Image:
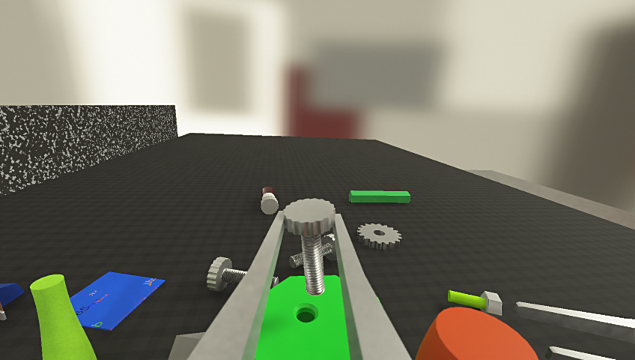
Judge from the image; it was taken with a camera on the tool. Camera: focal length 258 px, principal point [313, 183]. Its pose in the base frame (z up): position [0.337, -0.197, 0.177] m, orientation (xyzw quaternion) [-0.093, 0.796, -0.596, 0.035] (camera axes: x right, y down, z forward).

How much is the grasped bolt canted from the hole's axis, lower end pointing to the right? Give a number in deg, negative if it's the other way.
7
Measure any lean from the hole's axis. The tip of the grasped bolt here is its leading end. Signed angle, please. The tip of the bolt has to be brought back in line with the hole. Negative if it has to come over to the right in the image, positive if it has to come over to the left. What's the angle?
7°
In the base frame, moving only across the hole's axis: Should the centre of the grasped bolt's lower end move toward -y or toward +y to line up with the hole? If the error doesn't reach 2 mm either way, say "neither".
neither
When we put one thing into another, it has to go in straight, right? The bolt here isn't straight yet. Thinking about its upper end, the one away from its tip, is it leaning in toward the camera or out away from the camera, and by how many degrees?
In toward the camera, 5 degrees.
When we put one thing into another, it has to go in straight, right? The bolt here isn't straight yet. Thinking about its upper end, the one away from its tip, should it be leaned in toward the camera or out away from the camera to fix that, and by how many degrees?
Out away from the camera, 5 degrees.
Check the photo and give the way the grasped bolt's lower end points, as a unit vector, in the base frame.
[-0.10, -0.11, -0.99]
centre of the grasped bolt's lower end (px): [315, 289]
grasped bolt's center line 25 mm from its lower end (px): [312, 257]
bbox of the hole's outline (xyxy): [296, 305, 315, 320]
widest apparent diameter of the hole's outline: 20 px
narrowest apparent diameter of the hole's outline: 15 px
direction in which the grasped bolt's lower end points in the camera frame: [0.06, 0.93, 0.37]
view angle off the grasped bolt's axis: 46 deg
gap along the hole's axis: 17.6 mm
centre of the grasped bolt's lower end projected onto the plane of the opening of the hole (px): [313, 312]
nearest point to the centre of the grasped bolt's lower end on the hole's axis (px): [307, 289]
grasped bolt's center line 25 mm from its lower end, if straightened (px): [317, 254]
